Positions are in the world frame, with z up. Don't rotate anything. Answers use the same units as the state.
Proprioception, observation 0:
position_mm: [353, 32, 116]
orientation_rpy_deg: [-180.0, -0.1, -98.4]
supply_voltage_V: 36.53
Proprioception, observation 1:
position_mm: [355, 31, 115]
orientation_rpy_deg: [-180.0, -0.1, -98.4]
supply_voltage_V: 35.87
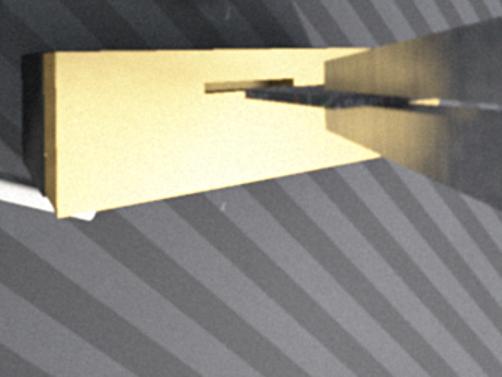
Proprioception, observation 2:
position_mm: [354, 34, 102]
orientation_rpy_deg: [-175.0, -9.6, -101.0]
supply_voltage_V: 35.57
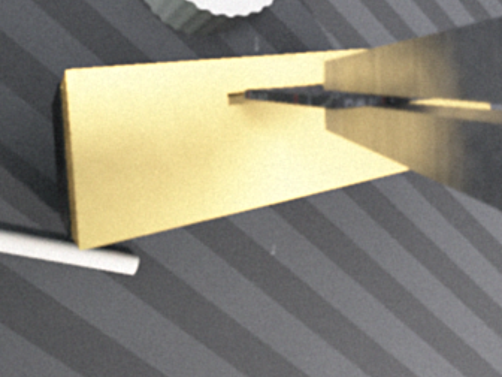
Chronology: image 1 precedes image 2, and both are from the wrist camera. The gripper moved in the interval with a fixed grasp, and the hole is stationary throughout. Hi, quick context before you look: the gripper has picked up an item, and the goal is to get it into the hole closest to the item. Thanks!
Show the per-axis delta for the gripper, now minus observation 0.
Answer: [1, 2, -14]
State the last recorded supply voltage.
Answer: 35.57 V
